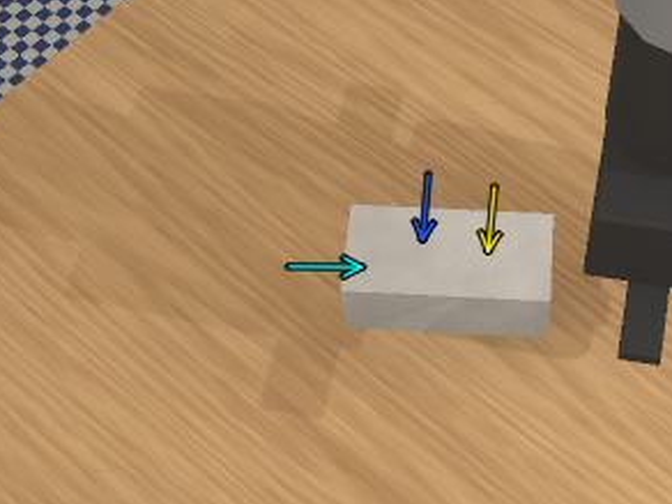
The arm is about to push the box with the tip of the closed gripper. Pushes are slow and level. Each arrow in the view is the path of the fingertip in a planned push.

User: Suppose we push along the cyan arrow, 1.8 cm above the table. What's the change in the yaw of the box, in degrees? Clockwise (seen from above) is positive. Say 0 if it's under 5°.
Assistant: 0
